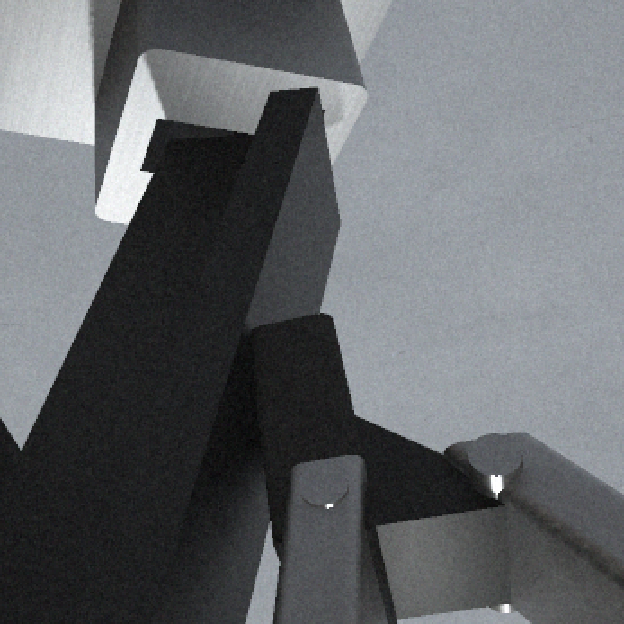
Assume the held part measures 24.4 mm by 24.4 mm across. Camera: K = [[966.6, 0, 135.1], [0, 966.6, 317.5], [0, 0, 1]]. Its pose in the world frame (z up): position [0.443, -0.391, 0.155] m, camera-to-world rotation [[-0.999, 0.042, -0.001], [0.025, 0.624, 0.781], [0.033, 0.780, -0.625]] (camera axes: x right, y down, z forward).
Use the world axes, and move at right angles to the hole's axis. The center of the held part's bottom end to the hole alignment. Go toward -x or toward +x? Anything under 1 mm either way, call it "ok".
+x
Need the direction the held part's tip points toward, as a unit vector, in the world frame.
[-0.32, 0.10, -0.94]
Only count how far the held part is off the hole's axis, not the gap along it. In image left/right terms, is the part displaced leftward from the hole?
No
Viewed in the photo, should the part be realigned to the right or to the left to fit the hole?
Left
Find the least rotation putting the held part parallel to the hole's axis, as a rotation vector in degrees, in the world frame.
[-6, -19, 0]
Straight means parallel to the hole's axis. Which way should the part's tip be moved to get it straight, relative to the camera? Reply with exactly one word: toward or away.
toward
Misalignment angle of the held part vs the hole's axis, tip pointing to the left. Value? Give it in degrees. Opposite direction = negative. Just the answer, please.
-17
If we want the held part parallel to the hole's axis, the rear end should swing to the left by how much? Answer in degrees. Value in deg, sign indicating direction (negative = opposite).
-17
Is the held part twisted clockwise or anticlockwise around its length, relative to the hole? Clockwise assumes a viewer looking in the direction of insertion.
Anticlockwise
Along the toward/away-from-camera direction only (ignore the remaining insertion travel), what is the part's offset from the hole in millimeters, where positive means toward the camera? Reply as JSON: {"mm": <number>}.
{"mm": 3.1}
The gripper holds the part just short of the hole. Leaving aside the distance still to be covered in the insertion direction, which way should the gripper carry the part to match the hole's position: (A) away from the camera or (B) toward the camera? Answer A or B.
A
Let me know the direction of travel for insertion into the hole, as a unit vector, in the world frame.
[0.00, 0.00, -1.00]
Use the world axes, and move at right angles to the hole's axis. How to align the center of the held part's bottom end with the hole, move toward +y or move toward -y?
+y
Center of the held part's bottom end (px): (251, 163)
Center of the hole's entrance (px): (223, 157)
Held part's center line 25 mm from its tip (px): (212, 268)
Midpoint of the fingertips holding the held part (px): (135, 410)
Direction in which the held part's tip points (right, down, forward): [0.29, -0.68, 0.67]
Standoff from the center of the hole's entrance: 5.7 mm
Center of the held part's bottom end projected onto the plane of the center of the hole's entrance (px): (247, 139)
